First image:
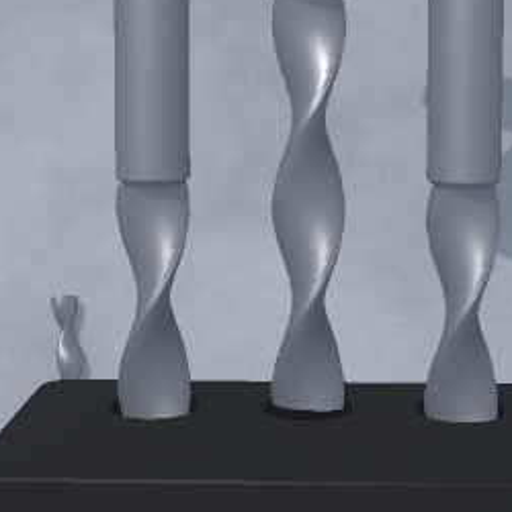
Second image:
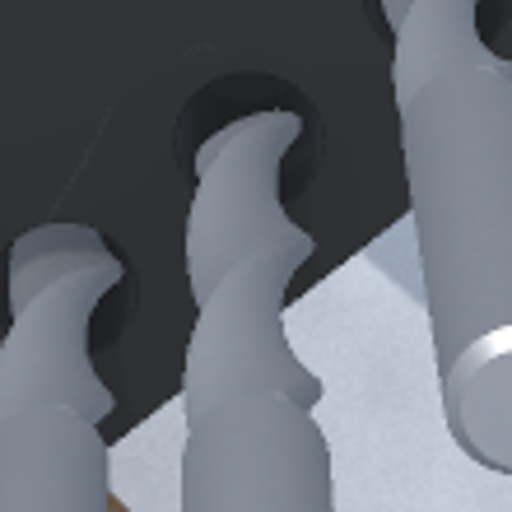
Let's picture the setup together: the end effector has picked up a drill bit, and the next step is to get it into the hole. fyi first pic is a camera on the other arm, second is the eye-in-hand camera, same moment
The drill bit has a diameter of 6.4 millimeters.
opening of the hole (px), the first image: (307, 406)
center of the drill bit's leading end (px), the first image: (307, 405)
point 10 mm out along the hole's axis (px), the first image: (307, 294)
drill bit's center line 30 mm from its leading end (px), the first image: (308, 63)
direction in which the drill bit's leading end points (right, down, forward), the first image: [0.00, 1.00, 0.09]
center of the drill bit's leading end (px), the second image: (247, 143)
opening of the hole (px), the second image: (249, 143)
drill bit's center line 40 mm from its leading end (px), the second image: (257, 501)
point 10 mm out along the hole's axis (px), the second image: (251, 216)
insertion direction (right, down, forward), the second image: [-0.01, -0.23, 0.97]
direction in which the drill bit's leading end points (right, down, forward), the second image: [-0.01, -0.23, 0.97]
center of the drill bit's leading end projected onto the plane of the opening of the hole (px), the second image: (247, 142)
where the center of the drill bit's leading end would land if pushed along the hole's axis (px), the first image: (307, 407)
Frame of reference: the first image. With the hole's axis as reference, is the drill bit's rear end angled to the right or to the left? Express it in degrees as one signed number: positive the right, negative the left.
0
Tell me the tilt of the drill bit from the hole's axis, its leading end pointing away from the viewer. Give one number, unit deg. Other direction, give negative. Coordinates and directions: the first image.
0
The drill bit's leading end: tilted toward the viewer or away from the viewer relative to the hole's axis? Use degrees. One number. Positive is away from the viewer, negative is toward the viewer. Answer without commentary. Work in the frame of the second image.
0
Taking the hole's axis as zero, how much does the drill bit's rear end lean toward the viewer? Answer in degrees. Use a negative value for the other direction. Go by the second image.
0
